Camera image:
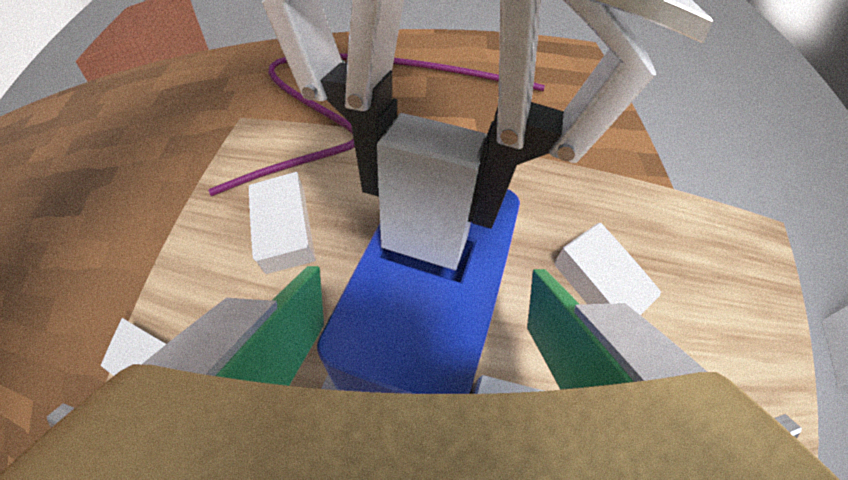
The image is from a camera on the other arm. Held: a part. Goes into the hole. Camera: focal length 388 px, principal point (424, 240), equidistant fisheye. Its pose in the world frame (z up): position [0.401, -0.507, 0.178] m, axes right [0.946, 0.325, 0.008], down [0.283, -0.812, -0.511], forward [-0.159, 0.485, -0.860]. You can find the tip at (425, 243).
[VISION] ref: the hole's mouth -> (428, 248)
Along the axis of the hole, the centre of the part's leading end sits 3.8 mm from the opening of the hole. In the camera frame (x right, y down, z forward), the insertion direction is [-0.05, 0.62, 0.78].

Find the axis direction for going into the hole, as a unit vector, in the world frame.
[0.00, -0.14, -0.99]

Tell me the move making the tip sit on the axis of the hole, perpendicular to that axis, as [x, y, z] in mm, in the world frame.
[1.1, 0.9, -0.1]

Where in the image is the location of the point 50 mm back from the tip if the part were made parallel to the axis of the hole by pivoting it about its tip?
(434, 139)

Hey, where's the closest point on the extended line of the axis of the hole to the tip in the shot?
(428, 242)

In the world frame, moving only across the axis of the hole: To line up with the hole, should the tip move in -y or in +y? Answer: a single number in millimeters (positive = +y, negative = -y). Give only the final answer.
0.9

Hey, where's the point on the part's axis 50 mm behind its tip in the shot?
(434, 139)

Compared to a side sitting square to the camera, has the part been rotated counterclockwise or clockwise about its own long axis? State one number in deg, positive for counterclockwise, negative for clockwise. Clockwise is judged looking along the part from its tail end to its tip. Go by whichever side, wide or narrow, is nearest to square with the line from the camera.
-14

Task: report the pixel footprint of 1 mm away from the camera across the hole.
2.0

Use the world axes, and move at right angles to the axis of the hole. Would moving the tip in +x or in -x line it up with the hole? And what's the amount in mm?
+x, 1.1 mm

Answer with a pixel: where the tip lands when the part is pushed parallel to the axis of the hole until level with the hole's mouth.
(424, 249)

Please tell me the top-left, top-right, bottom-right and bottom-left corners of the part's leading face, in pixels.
(399, 219), (463, 238), (453, 268), (385, 247)
